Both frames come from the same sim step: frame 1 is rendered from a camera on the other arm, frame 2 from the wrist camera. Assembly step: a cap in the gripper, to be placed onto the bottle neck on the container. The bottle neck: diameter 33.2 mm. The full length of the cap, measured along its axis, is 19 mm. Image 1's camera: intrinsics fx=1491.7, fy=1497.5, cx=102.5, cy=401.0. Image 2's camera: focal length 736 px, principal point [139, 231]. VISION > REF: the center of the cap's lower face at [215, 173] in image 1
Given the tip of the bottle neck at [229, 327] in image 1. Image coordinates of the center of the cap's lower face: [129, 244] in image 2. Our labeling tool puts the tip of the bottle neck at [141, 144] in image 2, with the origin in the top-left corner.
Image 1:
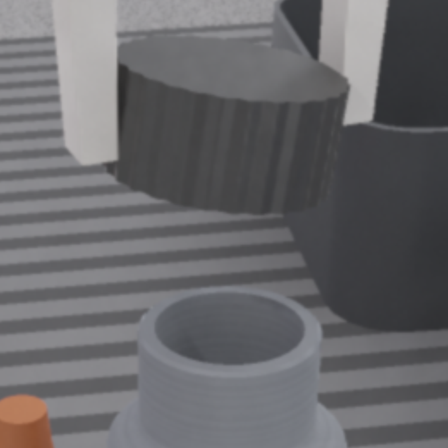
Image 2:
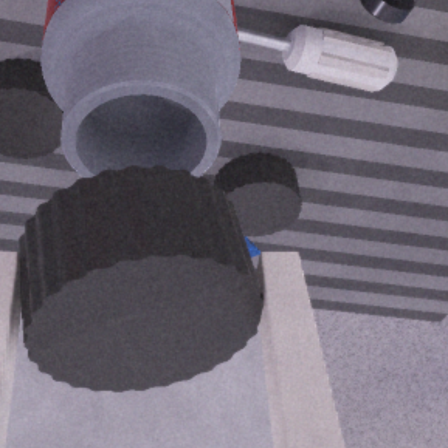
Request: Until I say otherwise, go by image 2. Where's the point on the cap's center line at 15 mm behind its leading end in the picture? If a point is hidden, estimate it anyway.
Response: [143, 313]
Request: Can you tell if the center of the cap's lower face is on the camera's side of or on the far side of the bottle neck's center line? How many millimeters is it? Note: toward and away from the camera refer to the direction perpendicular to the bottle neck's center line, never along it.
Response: camera's side, 3.2 mm
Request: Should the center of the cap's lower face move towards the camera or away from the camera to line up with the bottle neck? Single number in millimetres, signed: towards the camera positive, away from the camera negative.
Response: -3.2
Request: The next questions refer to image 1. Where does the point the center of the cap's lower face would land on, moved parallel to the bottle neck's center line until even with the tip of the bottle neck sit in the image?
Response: [212, 320]
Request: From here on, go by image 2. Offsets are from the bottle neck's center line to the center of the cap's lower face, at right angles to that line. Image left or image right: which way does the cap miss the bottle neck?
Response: Image left
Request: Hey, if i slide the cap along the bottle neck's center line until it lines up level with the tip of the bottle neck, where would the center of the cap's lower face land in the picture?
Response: [131, 133]
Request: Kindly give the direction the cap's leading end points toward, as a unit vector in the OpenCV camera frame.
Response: [-0.15, -0.75, 0.64]
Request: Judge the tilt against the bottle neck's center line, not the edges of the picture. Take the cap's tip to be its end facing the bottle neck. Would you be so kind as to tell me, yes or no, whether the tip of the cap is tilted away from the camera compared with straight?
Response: Yes
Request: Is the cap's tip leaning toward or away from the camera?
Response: It's leaning away from the camera.
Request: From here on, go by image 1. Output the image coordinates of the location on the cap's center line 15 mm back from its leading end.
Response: [228, 87]
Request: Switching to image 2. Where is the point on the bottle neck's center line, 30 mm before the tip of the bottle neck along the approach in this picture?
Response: [141, 261]
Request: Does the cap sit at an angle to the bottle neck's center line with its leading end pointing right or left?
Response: left
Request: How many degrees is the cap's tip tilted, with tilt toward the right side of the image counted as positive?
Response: -9°
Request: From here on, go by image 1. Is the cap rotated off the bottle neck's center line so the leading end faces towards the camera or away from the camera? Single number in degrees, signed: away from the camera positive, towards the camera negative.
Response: -5
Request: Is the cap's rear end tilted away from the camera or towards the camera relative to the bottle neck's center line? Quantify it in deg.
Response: away, 5°
